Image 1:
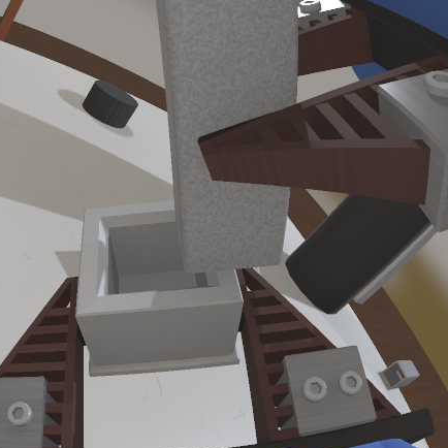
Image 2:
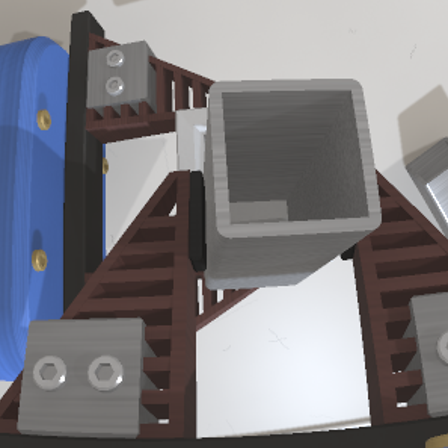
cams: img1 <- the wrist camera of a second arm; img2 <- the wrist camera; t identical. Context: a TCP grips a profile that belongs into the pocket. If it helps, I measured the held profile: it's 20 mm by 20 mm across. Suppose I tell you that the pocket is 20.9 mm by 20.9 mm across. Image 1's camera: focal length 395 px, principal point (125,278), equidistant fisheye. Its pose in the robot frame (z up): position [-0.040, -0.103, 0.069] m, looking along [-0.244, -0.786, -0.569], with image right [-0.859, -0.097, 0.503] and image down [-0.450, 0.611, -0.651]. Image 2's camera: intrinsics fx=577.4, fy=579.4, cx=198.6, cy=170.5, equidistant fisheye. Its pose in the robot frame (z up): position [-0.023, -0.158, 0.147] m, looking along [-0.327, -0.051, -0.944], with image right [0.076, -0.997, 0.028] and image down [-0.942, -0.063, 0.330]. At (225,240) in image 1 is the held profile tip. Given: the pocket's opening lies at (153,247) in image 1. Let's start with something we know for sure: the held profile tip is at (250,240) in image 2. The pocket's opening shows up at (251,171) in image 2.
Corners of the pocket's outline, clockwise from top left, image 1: (107,221), (194,213), (208,279), (106,288)
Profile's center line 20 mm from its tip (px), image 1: (226,154)
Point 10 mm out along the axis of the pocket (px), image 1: (150,213)
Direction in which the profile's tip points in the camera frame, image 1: [0.13, 0.76, 0.64]
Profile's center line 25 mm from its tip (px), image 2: (265,211)
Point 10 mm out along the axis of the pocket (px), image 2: (249,157)
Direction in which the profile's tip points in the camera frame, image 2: [-0.01, 0.31, 0.95]
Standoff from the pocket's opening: 1.7 mm
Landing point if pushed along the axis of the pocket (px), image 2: (250,242)
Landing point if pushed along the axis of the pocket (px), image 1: (224,245)

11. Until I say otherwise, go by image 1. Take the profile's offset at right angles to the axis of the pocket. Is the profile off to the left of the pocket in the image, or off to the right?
It's off to the right.

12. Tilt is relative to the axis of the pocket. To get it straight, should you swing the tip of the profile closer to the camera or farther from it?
farther

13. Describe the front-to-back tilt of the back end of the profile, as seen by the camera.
Leaning away from the camera

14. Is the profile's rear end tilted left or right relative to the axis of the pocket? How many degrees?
1° left

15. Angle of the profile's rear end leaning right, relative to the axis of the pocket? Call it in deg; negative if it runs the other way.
-1

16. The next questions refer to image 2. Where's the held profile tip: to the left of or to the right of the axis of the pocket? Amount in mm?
0.5 mm left
